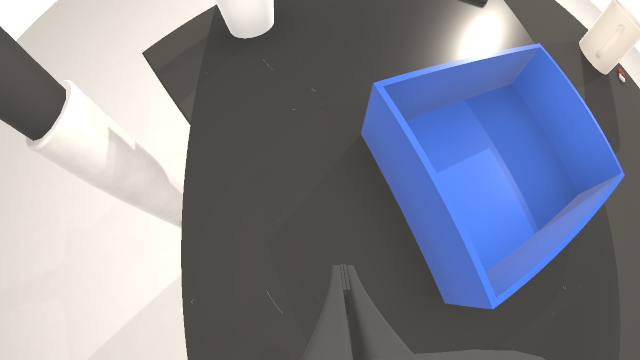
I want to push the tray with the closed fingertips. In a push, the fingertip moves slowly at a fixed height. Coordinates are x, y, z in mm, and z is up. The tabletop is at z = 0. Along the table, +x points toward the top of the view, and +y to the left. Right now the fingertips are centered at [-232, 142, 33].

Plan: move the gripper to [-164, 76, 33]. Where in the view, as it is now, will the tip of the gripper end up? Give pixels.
[447, 152]

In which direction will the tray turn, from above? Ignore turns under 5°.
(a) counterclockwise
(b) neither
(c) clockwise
c

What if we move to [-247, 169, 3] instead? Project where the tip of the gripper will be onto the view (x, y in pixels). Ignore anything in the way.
[295, 299]
